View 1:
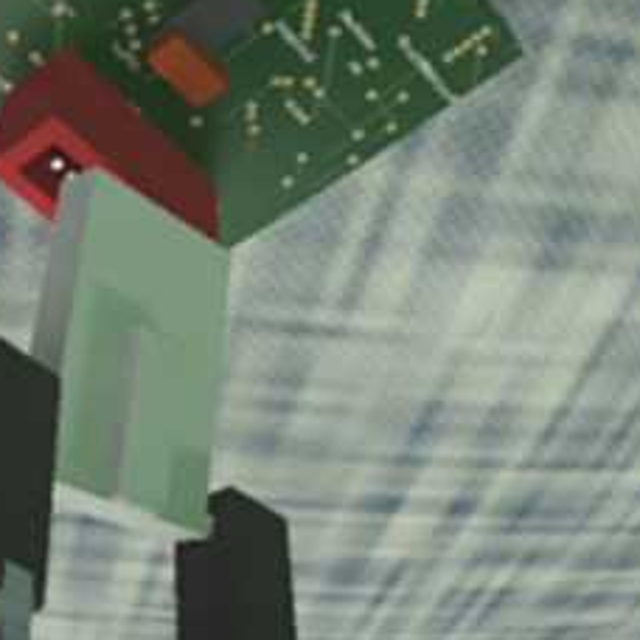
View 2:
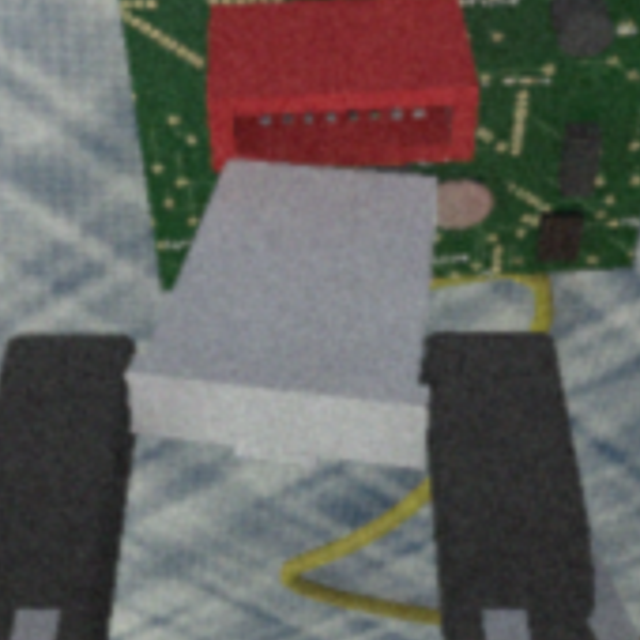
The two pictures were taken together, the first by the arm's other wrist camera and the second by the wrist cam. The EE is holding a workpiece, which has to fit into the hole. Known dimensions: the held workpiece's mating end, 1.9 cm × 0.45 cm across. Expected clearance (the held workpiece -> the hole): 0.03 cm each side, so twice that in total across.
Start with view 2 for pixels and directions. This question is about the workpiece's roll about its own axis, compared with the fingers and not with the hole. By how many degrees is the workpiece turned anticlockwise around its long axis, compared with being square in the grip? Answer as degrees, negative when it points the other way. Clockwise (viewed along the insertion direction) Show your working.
Across its tip, its midline runs from (229, 179) to (436, 197)
Square in the fingers, that would run from (229, 181) to (436, 195)
So it's rolled about 1° clockwise
Answer: -1
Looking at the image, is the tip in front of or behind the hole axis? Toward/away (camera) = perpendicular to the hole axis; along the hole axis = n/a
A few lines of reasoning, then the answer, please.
View 2: tip at (331, 188), hole at (343, 130)
View 1: tip at (150, 216), hole at (105, 217)
Let g be the gap along the axis, d the offset away from view 2's camera, and s the offset to the right in view 2
s ≈ -1.5 mm
In view 2 it looks 5.0 mm out along the axis: 0.74 g + 0.67 d + 0.01 s = 5.0
In view 1 it looks -0.4 mm out along the axis: 0.65 g - 0.57 d - 0.5 s = -0.4
Solving: g = 2.4 mm, d = 4.8 mm
Answer: Behind
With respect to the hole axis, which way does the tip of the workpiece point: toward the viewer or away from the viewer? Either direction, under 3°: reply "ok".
Away
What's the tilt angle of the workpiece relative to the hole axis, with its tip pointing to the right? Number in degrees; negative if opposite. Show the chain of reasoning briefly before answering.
Tip at (331, 188)
20 mm back along its center line: (295, 335)
If it were straight, that would be at (347, 396)
The difference has a component of 46.1 px to the left
At about 13.21 px/mm, that's 46.1 / 13.21 = 3.5 mm
Its back end leans asin(3.5 / 20) = 10° that way, so its tip points to the right
Answer: 10
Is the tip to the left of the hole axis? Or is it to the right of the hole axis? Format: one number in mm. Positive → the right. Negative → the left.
-1.5
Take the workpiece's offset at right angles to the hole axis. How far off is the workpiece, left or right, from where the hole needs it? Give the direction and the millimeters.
1.5 mm left
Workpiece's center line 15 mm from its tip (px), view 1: (130, 363)
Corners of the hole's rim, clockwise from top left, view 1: (15, 170), (54, 141), (191, 260), (152, 284)
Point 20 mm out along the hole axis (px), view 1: (93, 370)
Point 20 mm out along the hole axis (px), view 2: (361, 329)
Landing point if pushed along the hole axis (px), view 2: (329, 167)
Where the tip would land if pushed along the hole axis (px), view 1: (151, 200)
